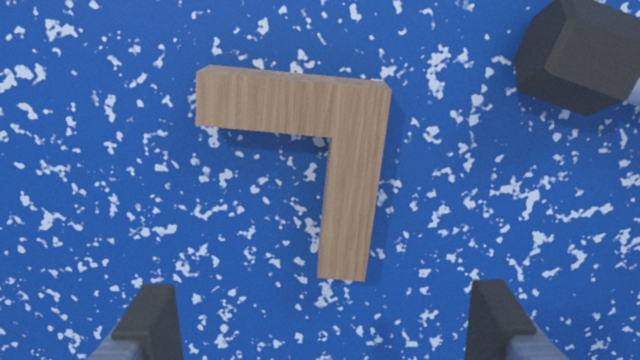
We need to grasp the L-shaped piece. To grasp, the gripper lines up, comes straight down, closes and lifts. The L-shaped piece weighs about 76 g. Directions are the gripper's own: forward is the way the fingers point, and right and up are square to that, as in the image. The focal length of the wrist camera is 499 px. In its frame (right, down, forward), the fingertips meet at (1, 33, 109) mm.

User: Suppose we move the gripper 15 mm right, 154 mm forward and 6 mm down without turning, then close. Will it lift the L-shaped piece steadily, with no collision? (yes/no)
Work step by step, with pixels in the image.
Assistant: Open fingertips: (289, 156) and (410, 154)
Their height above the table: 19 mm
Way in: clear.
The fingers overlap it by 10 mm from their tips.
Width at the pads: 31 mm
Once gripped, the pads press on it about 5° from head-on.
Weight: about 76 g
Center of mass: (319, 150), 17 mm horizontally from the middle of where it's gripped
The pads can hold that.
Answer: yes

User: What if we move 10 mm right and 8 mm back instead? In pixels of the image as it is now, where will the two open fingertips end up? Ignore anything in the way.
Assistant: (219, 358) and (524, 354)

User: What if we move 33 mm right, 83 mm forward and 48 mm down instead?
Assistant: (328, 306) and (481, 304)

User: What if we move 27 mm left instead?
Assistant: (56, 335) and (340, 332)

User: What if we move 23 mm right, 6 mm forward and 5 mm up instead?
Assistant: (285, 299) and (561, 295)

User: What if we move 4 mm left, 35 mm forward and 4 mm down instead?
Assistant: (199, 270) and (415, 267)
